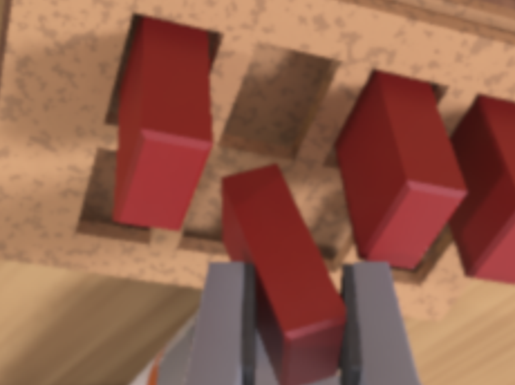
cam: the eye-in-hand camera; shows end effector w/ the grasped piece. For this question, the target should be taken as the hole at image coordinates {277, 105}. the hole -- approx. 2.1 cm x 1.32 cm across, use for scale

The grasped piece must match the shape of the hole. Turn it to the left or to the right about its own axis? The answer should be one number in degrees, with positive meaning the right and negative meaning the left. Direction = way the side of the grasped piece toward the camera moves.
19
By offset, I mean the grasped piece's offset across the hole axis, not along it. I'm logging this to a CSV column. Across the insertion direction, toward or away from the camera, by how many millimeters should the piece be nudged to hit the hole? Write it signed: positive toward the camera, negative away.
15
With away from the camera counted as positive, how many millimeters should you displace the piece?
-15 mm
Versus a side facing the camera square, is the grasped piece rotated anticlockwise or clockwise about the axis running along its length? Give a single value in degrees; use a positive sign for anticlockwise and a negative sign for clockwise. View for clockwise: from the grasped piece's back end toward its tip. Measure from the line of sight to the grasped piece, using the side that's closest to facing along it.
-14
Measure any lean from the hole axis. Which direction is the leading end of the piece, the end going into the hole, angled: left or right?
left
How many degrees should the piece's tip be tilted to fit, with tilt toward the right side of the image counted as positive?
14°
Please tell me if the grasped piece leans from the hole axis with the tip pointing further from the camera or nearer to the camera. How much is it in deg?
nearer, 7°
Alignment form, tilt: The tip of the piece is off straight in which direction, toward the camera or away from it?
The tip is off straight by 7° toward the camera.
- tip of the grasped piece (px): (247, 201)
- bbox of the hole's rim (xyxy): [216, 40, 342, 160]
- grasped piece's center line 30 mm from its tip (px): (314, 358)
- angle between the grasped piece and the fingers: 21°
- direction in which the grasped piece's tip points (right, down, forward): [-0.33, -0.74, 0.58]
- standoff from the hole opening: 6 mm
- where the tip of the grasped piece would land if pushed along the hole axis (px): (245, 176)
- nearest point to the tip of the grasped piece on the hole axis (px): (280, 129)
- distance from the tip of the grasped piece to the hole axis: 16 mm
